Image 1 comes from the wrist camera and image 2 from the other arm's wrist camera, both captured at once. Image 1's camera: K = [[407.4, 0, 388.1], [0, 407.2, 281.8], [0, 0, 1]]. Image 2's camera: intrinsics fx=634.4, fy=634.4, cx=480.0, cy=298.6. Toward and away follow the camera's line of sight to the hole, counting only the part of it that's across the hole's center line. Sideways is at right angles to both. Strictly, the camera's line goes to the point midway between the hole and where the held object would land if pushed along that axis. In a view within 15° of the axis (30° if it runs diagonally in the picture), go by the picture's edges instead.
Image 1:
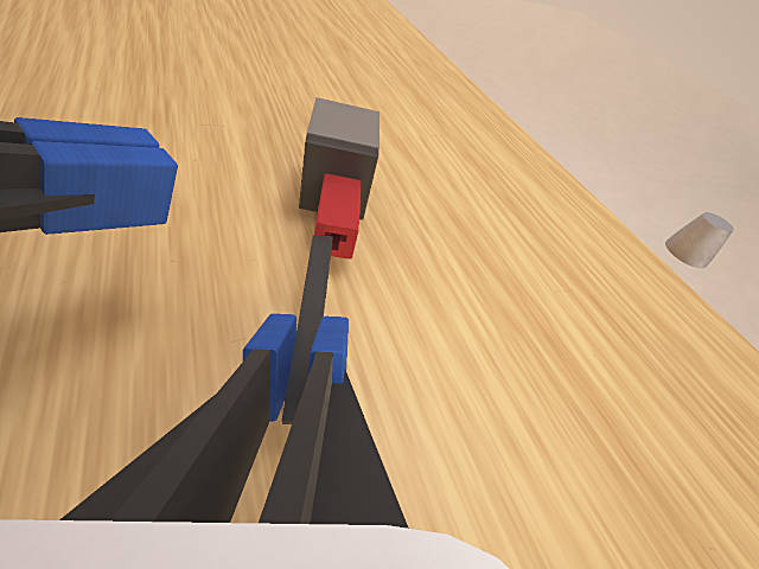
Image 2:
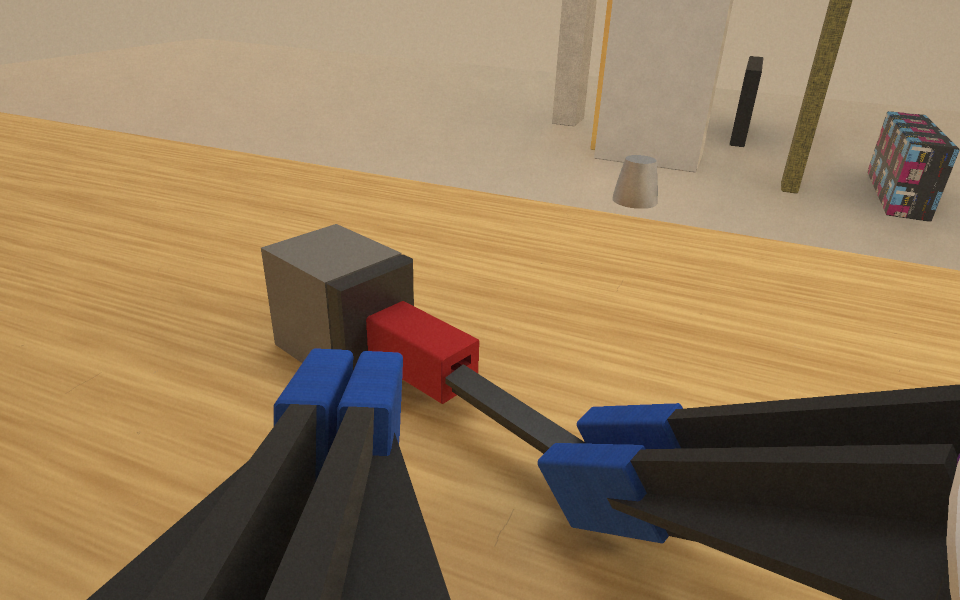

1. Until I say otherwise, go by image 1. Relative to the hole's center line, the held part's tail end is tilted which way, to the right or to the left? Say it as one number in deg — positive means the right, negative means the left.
0
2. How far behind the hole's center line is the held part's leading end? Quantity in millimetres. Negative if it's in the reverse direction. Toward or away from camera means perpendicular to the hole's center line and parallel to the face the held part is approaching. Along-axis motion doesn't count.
-0.2
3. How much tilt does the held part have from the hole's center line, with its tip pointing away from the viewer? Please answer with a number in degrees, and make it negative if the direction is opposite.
-5
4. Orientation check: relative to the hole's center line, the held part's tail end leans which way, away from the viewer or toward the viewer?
Away
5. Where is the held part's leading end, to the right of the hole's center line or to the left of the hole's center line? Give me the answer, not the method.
Left
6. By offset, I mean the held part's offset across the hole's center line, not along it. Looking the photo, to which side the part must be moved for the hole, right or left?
Right
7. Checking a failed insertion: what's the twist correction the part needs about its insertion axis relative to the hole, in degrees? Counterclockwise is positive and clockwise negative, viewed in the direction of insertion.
-8°
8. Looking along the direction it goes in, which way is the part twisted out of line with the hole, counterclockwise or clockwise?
It's twisted 8° counterclockwise out of line.
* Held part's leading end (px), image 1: x=323, y=242
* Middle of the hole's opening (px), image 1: x=334, y=241
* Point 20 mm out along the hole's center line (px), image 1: x=331, y=273
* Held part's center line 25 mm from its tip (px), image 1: x=316, y=287
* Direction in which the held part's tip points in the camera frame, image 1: [0.00, -0.77, 0.63]
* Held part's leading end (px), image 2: x=454, y=380
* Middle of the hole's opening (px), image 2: x=461, y=371
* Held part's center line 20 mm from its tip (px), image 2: x=500, y=410
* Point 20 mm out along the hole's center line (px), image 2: x=506, y=397
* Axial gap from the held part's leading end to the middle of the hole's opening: 1.8 mm
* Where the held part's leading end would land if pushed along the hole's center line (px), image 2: x=450, y=377
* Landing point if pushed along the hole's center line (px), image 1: x=323, y=240
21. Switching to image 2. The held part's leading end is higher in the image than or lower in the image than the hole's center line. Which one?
Lower
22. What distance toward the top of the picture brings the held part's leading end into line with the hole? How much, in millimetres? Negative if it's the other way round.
3.5
